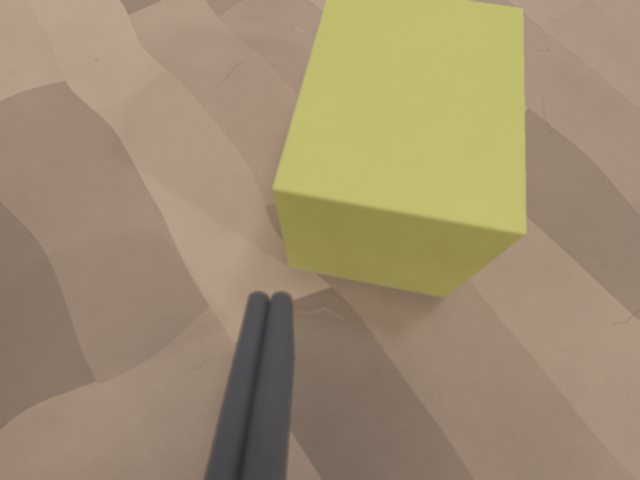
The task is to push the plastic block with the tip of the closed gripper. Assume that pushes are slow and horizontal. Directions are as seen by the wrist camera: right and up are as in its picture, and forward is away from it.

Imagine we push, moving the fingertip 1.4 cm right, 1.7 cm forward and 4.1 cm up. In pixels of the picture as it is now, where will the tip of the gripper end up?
(332, 163)

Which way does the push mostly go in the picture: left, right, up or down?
up

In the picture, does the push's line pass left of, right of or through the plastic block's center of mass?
Left of it

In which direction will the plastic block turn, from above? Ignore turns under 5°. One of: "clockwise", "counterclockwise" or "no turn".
clockwise

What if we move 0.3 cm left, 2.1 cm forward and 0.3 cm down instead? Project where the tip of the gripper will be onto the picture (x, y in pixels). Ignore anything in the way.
(270, 322)

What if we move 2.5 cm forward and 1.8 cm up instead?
(283, 246)

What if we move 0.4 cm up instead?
(272, 313)
